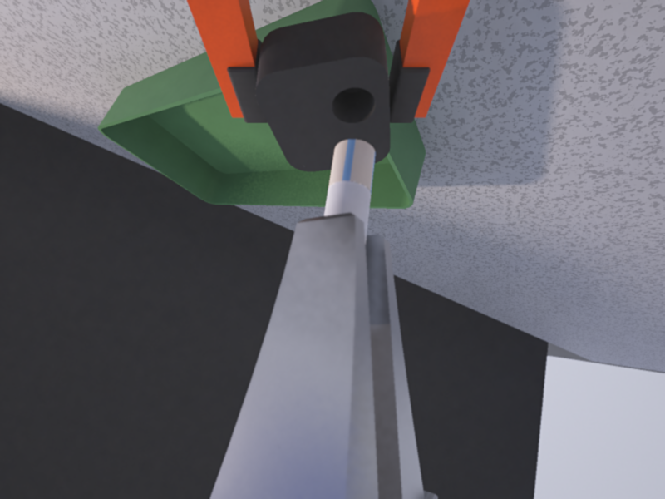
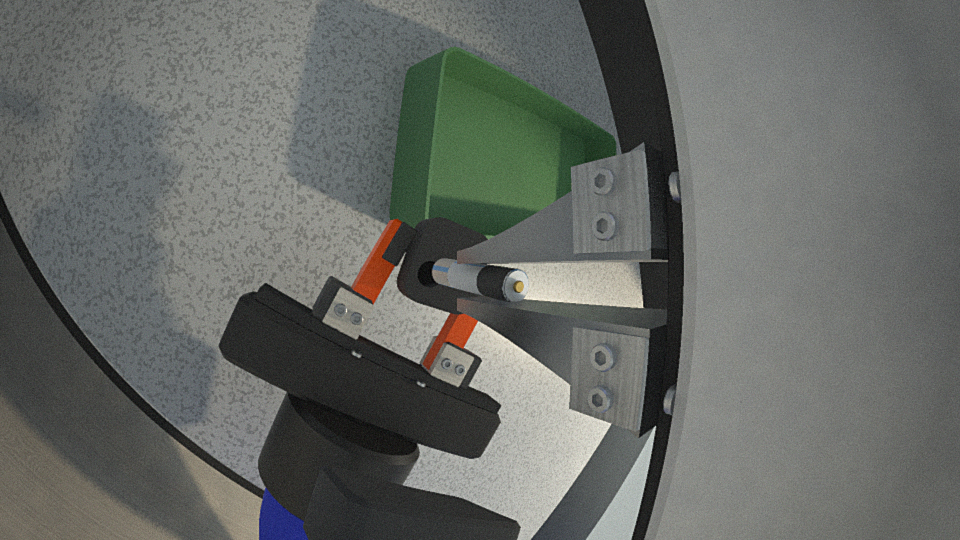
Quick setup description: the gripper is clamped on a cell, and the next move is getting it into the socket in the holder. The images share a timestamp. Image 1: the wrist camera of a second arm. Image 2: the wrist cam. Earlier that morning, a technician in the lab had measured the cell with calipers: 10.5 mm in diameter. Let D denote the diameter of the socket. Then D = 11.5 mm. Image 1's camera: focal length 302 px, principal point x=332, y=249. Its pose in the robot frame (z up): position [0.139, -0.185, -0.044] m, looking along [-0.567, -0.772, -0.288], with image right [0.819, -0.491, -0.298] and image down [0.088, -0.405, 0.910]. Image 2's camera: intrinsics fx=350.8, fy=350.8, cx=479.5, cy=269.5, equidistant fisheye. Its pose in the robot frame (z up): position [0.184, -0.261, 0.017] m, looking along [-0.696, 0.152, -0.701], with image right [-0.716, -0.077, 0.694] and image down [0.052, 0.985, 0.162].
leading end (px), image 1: x=355, y=151
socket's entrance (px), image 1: x=353, y=106
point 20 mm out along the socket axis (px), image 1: x=356, y=168
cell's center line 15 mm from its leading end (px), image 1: x=348, y=203
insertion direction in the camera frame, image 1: [0.00, -0.93, 0.38]
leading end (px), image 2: x=443, y=271
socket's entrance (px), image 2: x=430, y=274
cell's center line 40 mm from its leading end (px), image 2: x=508, y=284
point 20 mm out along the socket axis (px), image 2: x=447, y=279
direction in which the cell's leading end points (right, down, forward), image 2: [-0.58, -0.10, 0.81]
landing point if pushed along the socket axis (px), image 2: x=432, y=268
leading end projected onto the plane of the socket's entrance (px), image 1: x=353, y=114

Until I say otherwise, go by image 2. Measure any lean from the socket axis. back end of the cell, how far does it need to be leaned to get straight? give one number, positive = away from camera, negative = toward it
-9°

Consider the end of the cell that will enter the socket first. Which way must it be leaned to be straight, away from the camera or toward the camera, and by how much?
Away from the camera, 9°
